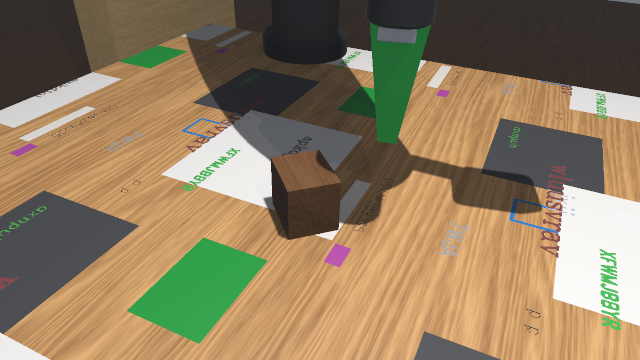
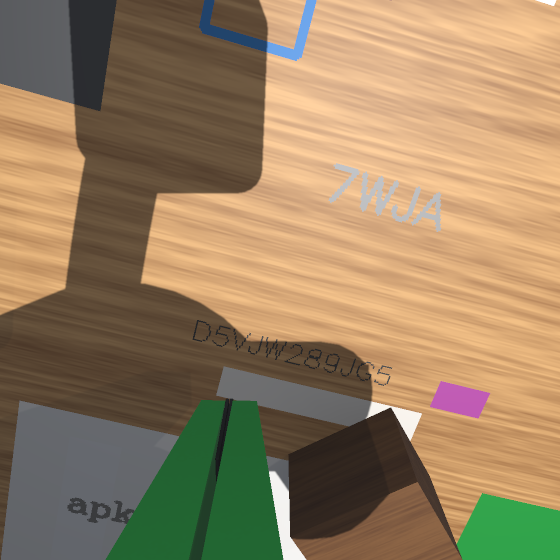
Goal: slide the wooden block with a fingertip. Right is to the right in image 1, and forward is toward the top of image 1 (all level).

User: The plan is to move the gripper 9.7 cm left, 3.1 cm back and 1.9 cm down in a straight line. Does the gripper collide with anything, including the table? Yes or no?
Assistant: Yes
